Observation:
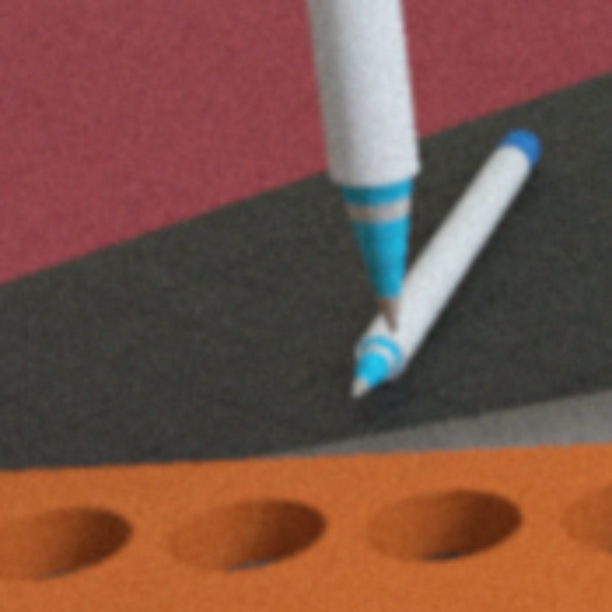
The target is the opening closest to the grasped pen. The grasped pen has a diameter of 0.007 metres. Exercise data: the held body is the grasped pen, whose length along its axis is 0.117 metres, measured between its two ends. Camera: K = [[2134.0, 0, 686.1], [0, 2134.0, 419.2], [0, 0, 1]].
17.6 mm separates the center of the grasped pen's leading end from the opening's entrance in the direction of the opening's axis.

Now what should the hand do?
It's lined up and straight, so push it straight in.
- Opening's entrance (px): (442, 524)
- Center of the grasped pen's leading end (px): (393, 332)
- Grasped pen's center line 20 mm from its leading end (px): (365, 98)
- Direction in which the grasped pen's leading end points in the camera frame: [0.06, 0.91, 0.40]
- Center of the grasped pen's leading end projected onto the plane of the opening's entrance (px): (416, 521)
